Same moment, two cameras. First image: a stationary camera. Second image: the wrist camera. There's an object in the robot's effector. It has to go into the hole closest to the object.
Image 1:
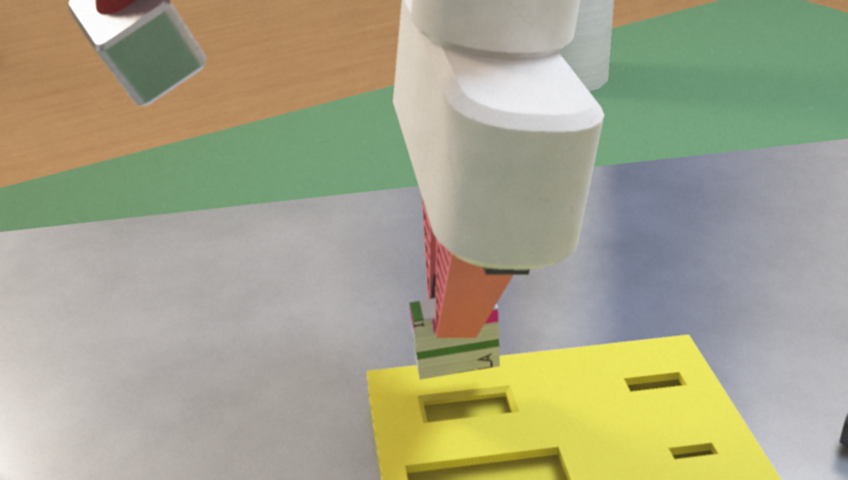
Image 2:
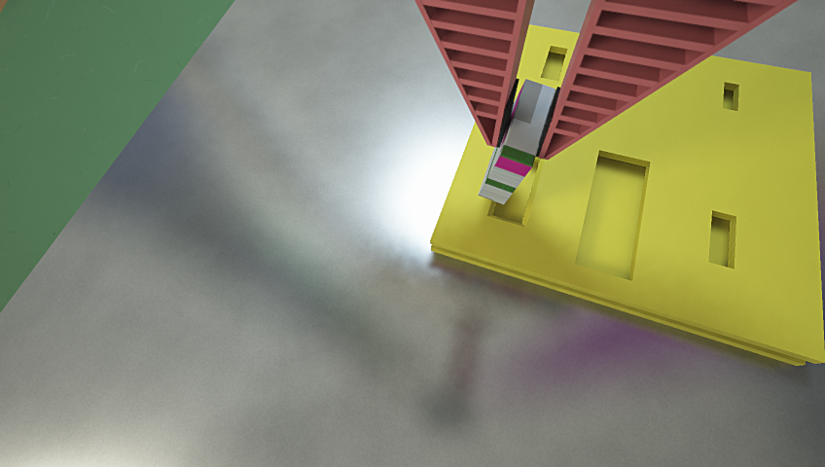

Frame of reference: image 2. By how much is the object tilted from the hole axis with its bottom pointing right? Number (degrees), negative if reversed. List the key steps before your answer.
Bottom at [501, 166]
30 mm back along its center line: [527, 124]
If it were straight, that would be at [514, 114]
The difference has a component of 15.3 px right
At about 3.11 px/mm, that's 15.3 / 3.11 = 4.9 mm
Its rear end leans asin(4.9 / 30) = 9° that way, so its bottom points left
So: -9
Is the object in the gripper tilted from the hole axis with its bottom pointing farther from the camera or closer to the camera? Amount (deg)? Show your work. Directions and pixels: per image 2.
Bottom at [501, 166]
30 mm back along its center line: [527, 124]
If it were straight, that would be at [514, 114]
The difference has a component of 5.3 px closer to the camera
At about 2.41 px/mm, that's 5.3 / 2.41 = 2.2 mm
Its rear end leans asin(2.2 / 30) = 4° that way, so its bottom points farther from the camera
So: 4° farther
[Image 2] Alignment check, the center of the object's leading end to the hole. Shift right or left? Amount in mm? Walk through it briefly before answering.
Bottom at [501, 166], hole at [517, 184]
Gap along the axis ≈ 13.4 mm
Pushed straight in, it lands at [497, 184]
Its miss has a component of 19.3 px left
Scale that way ≈ 2.36 px/mm
Offset = 19.3 / 2.36 = 8.2 mm
So: 8.2 mm right
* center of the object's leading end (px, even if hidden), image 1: [457, 363]
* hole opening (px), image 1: [467, 403]
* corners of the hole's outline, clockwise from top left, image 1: [422, 398], [506, 388], [513, 409], [427, 419]
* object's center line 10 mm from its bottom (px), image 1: [456, 346]
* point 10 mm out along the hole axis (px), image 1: [467, 383]
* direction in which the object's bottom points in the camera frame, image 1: [0.07, 0.76, 0.65]
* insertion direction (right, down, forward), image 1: [0.03, 0.86, 0.51]
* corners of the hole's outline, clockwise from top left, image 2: [512, 151], [540, 157], [522, 221], [492, 213]
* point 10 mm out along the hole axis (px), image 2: [521, 171]
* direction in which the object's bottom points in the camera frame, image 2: [-0.05, 0.30, 0.95]
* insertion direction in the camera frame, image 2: [0.08, 0.41, 0.91]
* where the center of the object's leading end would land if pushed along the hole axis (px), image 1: [457, 390]
